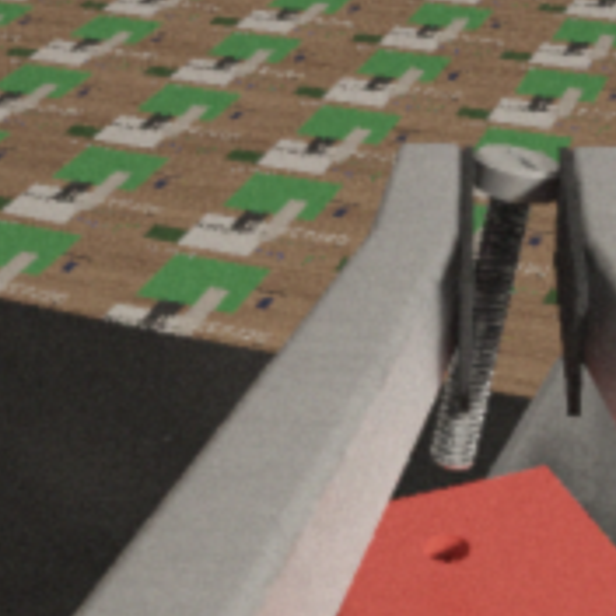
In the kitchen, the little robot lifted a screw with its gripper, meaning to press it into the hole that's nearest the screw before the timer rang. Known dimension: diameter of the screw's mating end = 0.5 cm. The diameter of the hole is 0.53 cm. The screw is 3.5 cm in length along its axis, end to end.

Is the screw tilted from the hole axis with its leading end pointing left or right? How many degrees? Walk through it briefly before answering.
Leading end at (450, 458)
30 mm back along its center line: (508, 207)
If it were straight, that would be at (456, 216)
The difference has a component of 53.0 px right
At about 9.67 px/mm, that's 53.0 / 9.67 = 5.5 mm
Its rear end leans asin(5.5 / 30) = 11° that way, so its leading end points left
So: left, 11°
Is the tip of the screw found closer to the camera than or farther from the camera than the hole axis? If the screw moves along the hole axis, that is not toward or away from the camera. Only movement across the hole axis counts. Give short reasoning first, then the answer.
Leading end at (450, 458), hole at (447, 548)
Gap along the axis ≈ 9.8 mm
Pushed straight in, it lands at (449, 529)
Its miss has a component of 19.2 px farther from the camera
Scale that way ≈ 5.29 px/mm
Offset = 19.2 / 5.29 = 3.6 mm
So: farther
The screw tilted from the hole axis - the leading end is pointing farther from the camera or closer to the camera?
closer
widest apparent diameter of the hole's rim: 48 px
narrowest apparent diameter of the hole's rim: 28 px
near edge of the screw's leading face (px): (451, 468)
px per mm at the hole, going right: 9.0
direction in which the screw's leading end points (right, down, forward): [-0.20, 0.96, 0.18]
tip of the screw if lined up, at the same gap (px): (449, 477)
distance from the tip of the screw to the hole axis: 3.6 mm
